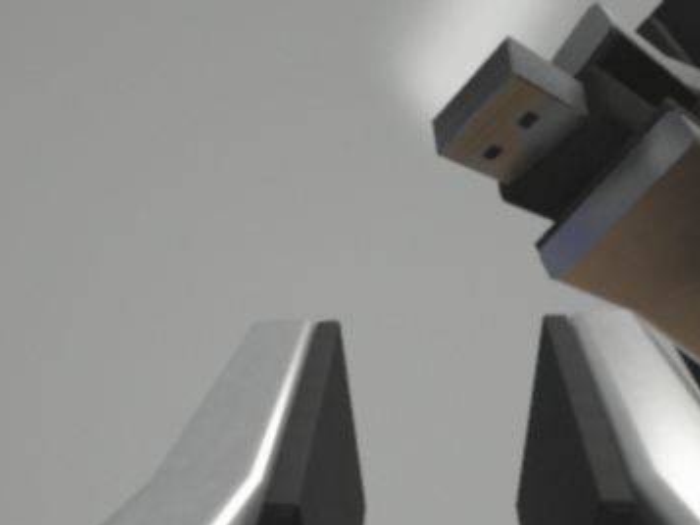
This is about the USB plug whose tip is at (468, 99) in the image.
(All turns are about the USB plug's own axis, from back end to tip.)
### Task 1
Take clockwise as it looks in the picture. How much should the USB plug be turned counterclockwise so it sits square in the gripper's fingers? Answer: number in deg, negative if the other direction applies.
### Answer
16
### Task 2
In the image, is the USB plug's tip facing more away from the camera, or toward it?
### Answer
Toward
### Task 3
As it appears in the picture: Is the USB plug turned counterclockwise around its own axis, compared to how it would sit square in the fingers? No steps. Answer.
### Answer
No
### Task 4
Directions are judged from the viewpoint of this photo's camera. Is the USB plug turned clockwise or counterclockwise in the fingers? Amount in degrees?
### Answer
16° clockwise
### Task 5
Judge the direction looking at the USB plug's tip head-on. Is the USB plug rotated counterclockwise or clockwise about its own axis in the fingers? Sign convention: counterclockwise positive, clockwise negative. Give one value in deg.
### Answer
-16
